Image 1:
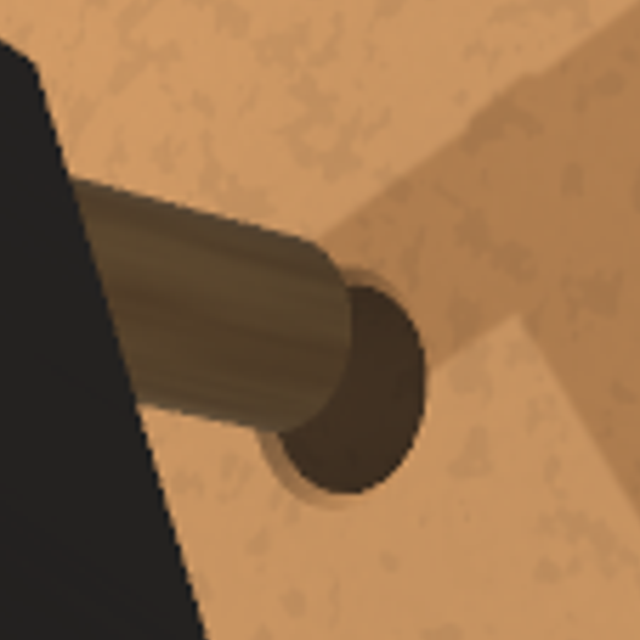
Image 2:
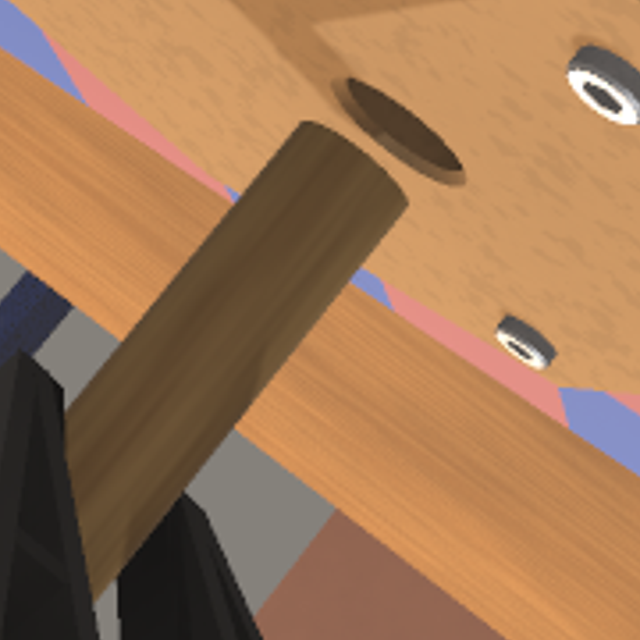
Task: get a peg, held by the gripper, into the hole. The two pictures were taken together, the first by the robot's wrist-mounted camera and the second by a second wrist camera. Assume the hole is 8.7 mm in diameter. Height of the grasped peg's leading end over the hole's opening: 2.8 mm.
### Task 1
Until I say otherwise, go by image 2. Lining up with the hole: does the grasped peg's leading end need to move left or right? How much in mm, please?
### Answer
right, 0.8 mm

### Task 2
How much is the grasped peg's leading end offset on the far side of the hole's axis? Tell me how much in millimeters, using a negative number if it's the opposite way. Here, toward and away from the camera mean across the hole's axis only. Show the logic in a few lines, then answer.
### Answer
Image 2: leading end at (353,165), hole at (398,131)
Image 1: leading end at (278,332), hole at (339,386)
Let g be the gap along the axis, d the offset away from image 2's camera, and s the offset to the right in image 2
s ≈ -0.8 mm
In image 2 it looks 3.2 mm out along the axis: 0.96 g + 0.27 d = 3.2
In image 1 it looks 3.0 mm out along the axis: 0.65 g + 0.7 d + 0.31 s = 3.0
Solving: g = 2.7 mm, d = 2.1 mm
Answer: 2.1

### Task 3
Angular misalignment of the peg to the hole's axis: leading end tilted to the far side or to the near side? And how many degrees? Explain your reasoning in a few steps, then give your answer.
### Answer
If it were straight, the peg would be seen about 76° from end-on
It's seen about 76° from end-on
Its rear end leans 76 - 76 = 0°
Answer: 0 degrees
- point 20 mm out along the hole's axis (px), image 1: (21,313)
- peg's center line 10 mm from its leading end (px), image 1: (123,295)
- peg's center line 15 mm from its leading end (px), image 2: (197,359)
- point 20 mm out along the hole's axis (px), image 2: (187,395)
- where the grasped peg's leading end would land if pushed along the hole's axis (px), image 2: (381,130)
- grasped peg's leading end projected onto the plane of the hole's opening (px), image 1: (319,342)

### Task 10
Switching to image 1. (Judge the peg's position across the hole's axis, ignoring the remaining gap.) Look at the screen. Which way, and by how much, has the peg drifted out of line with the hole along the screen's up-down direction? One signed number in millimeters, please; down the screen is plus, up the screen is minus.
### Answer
-1.6 mm

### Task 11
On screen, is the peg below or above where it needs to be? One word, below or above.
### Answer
above

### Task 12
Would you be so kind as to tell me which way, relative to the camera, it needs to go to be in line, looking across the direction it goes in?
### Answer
Toward the camera

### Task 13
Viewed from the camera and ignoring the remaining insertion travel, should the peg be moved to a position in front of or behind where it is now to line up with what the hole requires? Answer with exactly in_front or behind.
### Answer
in_front
